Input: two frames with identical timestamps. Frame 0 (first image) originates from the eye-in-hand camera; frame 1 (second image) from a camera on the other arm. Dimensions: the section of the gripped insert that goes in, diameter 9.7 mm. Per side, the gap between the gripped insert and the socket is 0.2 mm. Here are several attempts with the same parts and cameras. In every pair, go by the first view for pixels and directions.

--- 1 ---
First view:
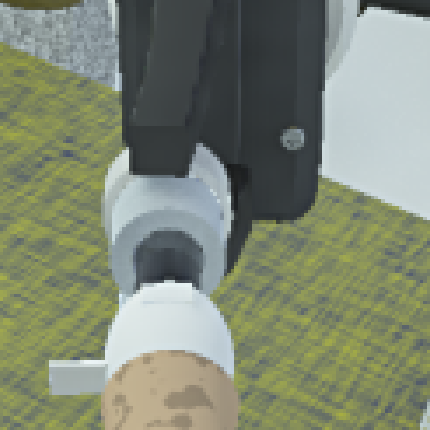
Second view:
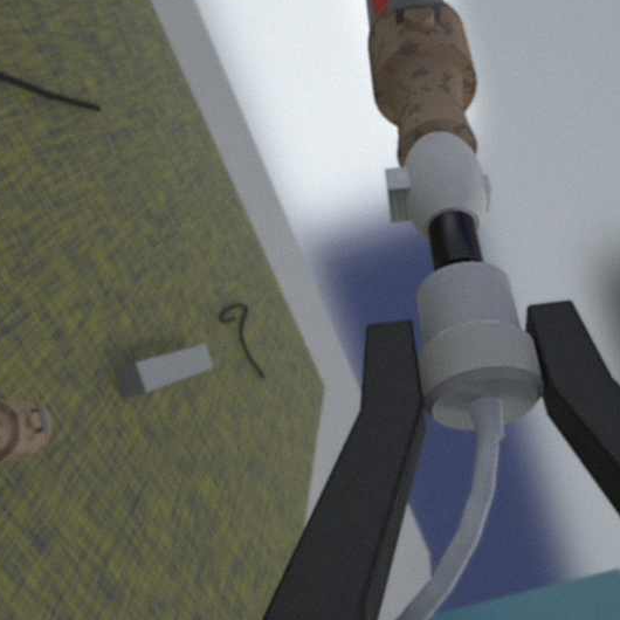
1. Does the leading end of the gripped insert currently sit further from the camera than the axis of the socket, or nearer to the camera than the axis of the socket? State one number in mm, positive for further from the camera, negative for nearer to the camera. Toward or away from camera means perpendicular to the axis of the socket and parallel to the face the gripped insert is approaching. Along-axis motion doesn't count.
0.0
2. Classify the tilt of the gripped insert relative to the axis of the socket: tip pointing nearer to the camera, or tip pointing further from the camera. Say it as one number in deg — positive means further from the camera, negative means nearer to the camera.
0.0

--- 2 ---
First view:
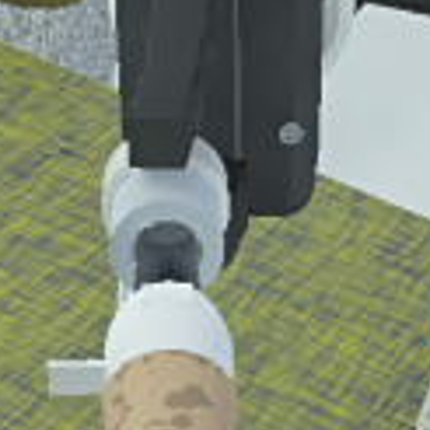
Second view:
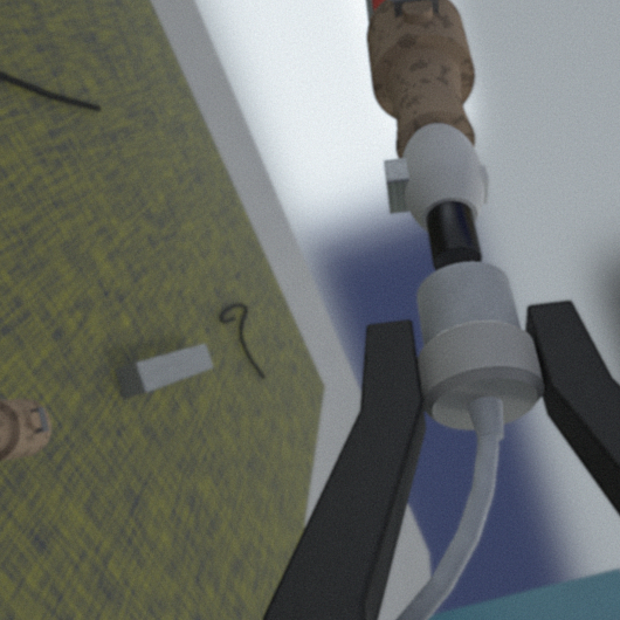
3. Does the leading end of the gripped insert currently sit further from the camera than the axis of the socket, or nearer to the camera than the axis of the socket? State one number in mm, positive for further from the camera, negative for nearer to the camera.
0.0
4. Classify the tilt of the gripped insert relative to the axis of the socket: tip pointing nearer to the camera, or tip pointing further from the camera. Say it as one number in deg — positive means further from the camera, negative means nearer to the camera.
0.0

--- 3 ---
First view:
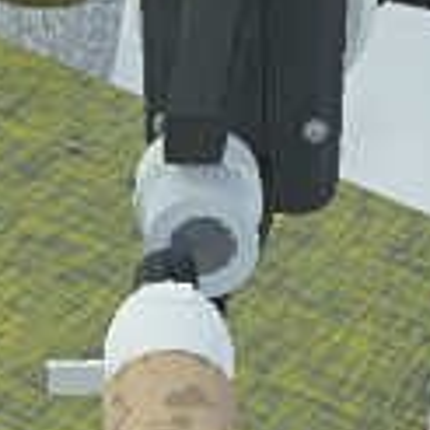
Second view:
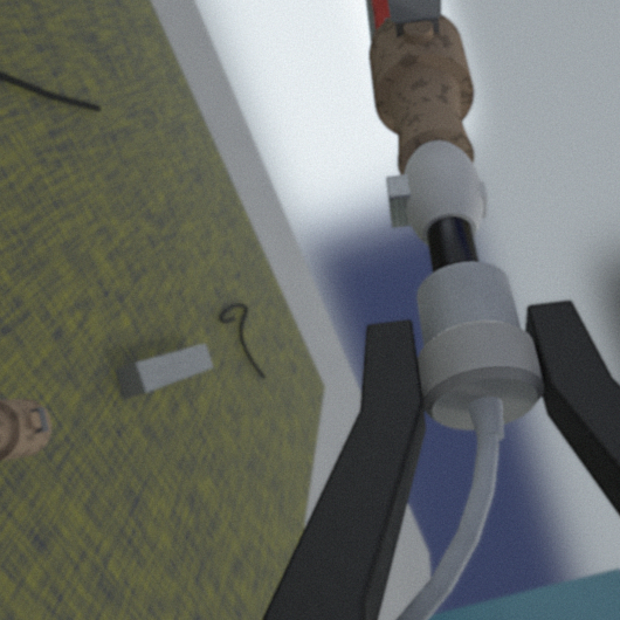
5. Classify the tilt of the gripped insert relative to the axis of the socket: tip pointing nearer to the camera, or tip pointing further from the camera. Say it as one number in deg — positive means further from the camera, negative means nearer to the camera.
0.0

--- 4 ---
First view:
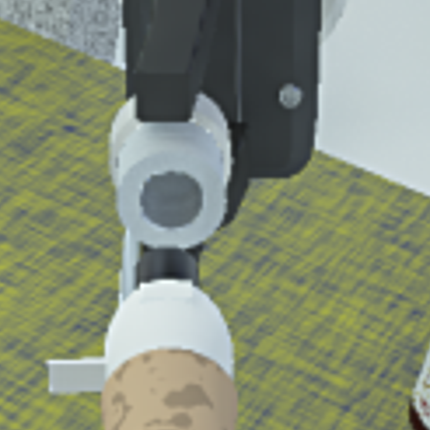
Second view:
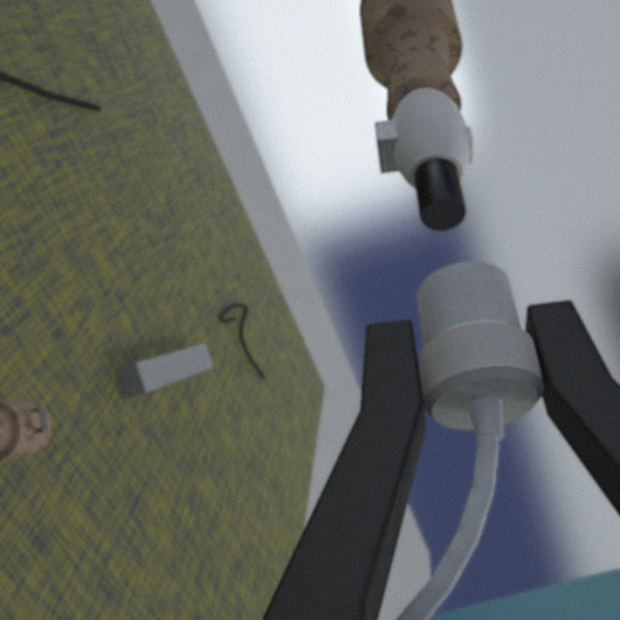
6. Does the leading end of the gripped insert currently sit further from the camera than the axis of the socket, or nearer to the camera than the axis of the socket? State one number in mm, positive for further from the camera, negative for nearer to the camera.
1.0
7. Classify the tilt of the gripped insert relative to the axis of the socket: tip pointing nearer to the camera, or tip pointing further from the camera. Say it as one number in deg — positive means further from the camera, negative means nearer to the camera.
0.0

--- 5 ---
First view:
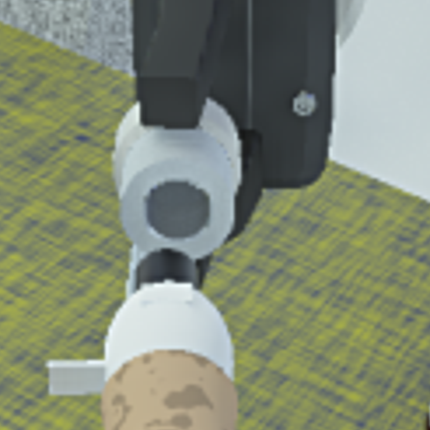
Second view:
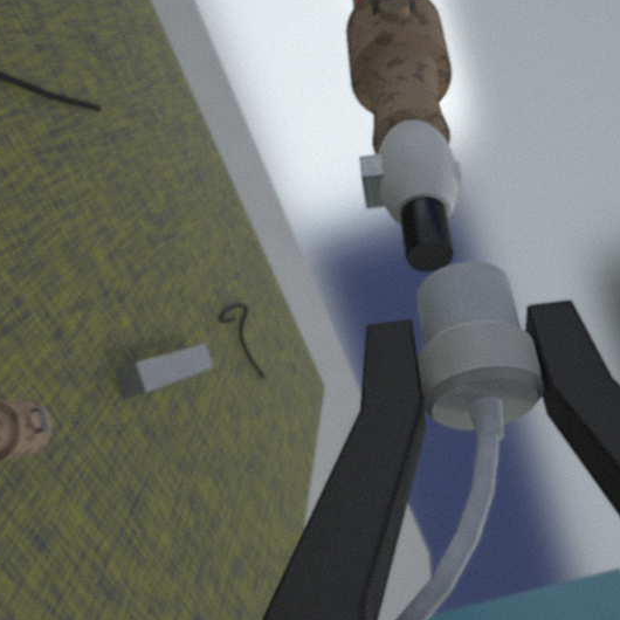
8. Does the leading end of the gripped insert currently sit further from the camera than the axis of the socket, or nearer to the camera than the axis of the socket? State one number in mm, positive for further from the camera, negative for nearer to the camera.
5.0
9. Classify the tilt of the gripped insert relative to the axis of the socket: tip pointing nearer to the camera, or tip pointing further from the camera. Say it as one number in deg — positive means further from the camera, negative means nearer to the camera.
0.0

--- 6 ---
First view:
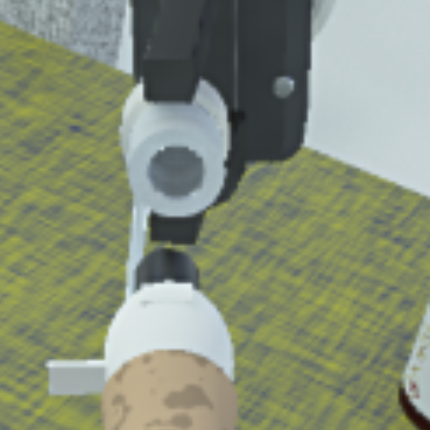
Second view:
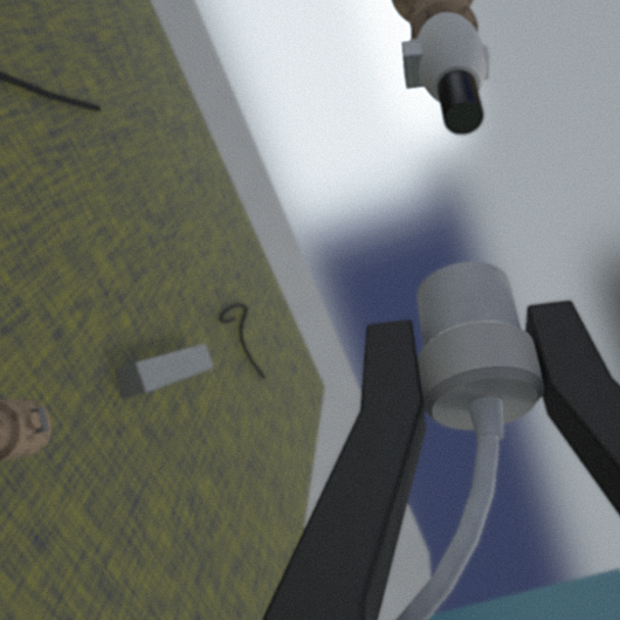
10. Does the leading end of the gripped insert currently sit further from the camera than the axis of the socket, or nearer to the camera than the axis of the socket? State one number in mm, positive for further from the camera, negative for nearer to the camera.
-7.8
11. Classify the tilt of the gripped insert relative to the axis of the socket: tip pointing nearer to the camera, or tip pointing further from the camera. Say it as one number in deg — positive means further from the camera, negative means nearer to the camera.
0.0
